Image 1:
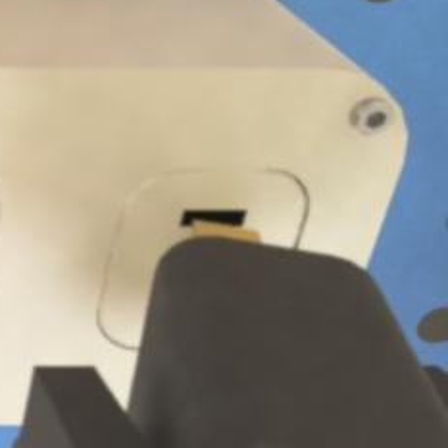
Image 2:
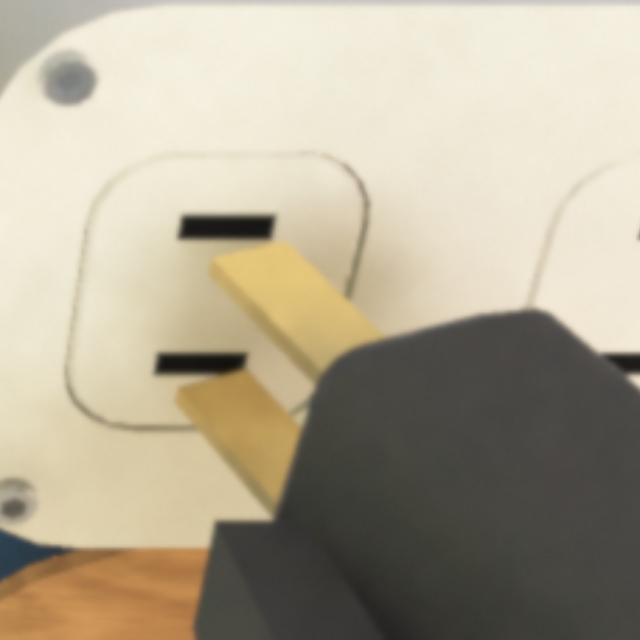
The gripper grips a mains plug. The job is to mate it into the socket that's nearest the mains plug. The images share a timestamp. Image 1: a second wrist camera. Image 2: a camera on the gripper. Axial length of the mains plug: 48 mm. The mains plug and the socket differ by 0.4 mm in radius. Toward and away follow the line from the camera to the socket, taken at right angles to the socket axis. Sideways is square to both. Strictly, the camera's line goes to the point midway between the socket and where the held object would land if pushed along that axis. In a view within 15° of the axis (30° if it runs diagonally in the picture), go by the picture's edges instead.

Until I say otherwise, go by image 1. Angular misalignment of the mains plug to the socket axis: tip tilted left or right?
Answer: right

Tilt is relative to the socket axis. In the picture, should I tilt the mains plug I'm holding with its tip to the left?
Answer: Yes

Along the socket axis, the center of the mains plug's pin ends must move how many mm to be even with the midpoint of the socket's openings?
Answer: 2.7 mm

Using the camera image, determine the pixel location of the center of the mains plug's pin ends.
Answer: (212, 279)

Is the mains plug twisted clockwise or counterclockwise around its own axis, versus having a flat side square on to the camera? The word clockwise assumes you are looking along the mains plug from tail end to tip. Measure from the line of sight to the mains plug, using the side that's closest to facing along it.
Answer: clockwise

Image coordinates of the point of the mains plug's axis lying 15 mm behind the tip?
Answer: (237, 363)

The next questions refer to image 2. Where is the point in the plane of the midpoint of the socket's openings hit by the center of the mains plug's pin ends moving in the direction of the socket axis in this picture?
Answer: (213, 297)

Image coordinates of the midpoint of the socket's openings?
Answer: (213, 297)

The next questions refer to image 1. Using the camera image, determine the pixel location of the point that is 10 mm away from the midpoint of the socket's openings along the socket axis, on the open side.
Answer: (246, 326)

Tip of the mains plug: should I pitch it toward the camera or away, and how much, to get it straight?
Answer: Toward, 16°

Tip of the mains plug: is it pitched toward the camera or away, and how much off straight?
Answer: Away, 16°

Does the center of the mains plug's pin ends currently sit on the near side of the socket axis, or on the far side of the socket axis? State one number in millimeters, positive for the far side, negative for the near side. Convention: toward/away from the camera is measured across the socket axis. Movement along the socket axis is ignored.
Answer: 0.0

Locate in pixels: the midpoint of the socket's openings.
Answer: (200, 263)

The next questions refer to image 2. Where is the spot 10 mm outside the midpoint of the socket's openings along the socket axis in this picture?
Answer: (261, 384)

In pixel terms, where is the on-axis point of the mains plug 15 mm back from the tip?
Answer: (365, 469)

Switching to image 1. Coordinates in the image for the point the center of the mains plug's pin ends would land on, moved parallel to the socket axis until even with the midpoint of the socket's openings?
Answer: (200, 263)

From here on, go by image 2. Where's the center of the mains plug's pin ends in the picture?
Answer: (225, 319)

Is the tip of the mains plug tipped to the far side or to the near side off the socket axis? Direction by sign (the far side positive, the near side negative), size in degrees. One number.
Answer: -14

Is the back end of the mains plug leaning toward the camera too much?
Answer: No

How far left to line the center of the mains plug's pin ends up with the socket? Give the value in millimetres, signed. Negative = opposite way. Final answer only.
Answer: 0.0

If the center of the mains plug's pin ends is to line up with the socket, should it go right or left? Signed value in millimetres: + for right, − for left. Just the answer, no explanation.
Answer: 0.0
